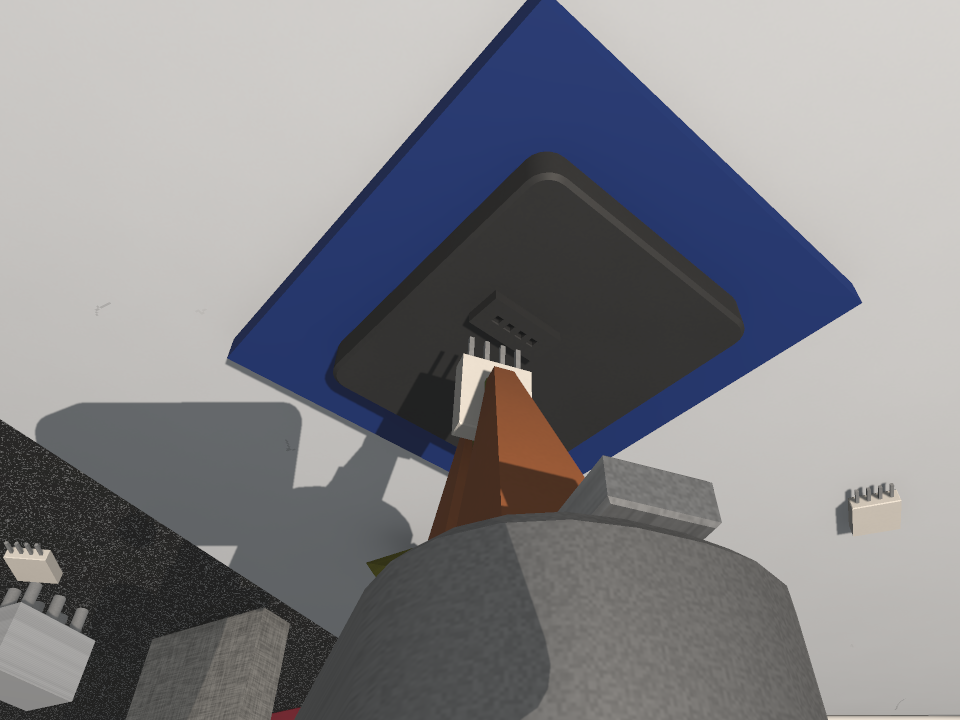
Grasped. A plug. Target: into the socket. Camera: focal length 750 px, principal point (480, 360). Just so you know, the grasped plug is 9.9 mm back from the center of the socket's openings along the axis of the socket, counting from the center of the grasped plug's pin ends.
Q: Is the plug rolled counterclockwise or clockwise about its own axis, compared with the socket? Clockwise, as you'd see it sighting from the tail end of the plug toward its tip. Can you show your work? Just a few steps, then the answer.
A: Across its tip, its midline runs from (469, 338) to (519, 352)
Matched to the socket, that would run from (474, 332) to (514, 357)
So it's rolled about 20° counterclockwise
=> counterclockwise

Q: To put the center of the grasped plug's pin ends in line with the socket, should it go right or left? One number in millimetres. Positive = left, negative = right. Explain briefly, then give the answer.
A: Tip at (494, 345), socket at (515, 331)
Gap along the axis ≈ 9.9 mm
Pushed straight in, it lands at (494, 314)
Its miss has a component of 20.4 px left
Scale that way ≈ 4.42 px/mm
Offset = 20.4 / 4.42 = 4.6 mm
=> -4.6

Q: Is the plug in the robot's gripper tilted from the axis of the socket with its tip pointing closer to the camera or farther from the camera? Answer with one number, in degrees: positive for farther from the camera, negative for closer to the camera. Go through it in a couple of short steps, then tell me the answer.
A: If it were straight, the plug would be seen about 44° from end-on
It's seen about 46° from end-on
Its tail end leans 46 - 44 = 2° farther from the camera, so its tip points closer to the camera
=> -2

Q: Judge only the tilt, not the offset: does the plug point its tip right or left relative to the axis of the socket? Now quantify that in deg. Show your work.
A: Tip at (494, 345)
10 mm back along its center line: (493, 380)
If it were straight, that would be at (494, 379)
The difference has a component of 1.0 px left
At about 4.87 px/mm, that's 1.0 / 4.87 = 0.2 mm
Its tail end leans asin(0.2 / 10) = 1° that way, so its tip points right
=> 1° right

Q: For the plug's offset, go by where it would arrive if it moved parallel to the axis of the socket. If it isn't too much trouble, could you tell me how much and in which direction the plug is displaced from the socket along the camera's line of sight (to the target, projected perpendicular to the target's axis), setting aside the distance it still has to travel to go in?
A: 5.4 mm toward the camera

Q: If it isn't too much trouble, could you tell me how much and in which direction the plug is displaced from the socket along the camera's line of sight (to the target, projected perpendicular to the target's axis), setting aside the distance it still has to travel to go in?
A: 5.4 mm toward the camera
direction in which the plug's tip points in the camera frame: [0.03, -0.74, 0.67]
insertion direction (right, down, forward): [0.01, -0.71, 0.70]
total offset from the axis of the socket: 7.1 mm
